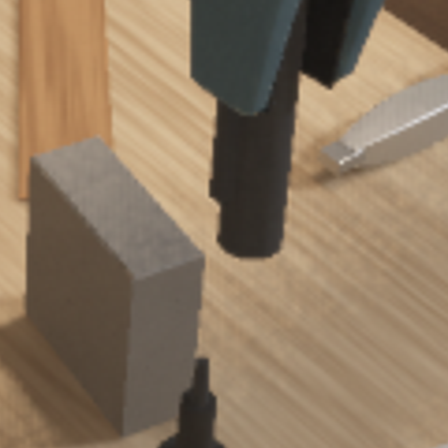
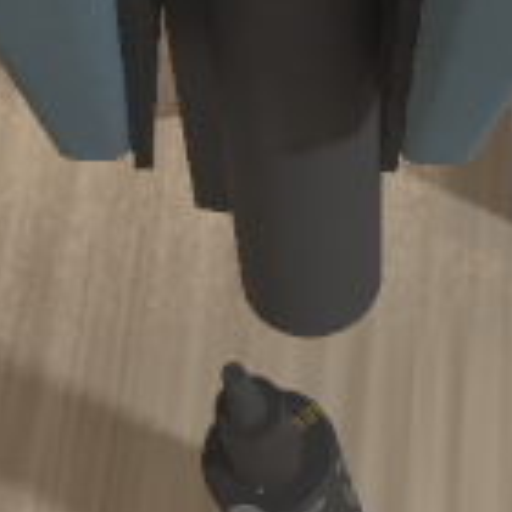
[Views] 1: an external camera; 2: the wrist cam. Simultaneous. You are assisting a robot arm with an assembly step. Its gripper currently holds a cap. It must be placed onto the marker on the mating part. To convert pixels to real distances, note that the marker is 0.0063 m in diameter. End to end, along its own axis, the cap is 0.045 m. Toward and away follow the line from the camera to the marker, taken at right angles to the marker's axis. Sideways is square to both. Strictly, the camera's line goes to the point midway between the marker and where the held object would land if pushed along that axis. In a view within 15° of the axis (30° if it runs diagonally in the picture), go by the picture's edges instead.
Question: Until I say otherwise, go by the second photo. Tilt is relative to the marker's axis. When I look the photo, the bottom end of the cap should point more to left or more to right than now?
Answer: right

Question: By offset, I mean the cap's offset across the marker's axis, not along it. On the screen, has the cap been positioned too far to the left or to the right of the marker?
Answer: It has been positioned too far to the right.

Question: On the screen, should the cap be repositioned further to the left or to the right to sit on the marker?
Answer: It should be repositioned further to the left.

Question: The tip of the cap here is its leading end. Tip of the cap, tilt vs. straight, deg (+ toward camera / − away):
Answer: 3°

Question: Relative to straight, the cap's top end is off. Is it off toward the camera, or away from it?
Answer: away

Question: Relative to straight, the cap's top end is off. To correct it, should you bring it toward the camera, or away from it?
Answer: toward
